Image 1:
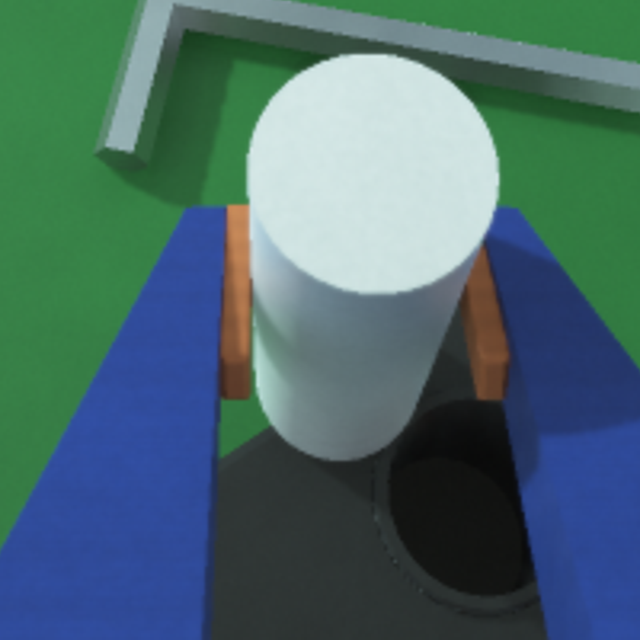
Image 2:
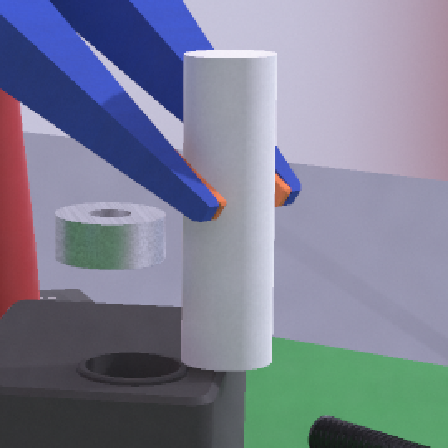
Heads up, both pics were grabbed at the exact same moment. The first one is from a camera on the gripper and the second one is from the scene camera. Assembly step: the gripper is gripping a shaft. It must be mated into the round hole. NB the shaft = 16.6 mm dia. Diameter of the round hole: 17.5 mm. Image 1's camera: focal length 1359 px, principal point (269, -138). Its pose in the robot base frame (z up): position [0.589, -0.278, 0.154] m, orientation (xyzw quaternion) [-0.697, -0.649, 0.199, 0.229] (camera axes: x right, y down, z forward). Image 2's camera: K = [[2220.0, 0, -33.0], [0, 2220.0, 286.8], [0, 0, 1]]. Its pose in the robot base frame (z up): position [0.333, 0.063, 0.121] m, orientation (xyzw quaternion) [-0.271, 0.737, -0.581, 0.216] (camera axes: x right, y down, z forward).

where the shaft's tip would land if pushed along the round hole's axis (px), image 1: (337, 373)
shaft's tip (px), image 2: (226, 360)
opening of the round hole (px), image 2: (132, 365)
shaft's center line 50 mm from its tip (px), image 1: (367, 198)
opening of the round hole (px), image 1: (478, 493)
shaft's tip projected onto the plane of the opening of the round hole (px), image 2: (226, 362)
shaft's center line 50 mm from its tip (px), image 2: (230, 87)
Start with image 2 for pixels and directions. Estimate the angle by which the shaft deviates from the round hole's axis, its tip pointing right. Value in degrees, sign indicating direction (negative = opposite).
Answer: 1
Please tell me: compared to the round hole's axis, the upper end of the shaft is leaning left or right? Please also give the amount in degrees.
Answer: left, 1°
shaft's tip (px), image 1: (337, 372)
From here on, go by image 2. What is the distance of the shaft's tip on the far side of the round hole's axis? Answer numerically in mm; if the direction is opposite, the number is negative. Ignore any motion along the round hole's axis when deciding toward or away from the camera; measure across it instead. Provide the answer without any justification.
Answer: 3.2
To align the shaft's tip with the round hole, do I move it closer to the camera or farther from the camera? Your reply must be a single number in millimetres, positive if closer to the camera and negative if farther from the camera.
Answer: 3.2
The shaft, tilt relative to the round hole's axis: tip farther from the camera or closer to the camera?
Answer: closer
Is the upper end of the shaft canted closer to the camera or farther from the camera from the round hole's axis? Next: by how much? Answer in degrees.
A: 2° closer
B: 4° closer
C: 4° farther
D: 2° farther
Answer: D
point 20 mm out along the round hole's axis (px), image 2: (133, 258)
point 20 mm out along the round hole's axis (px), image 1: (513, 446)
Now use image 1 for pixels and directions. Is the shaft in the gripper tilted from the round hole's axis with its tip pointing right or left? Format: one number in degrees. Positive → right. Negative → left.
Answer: 1
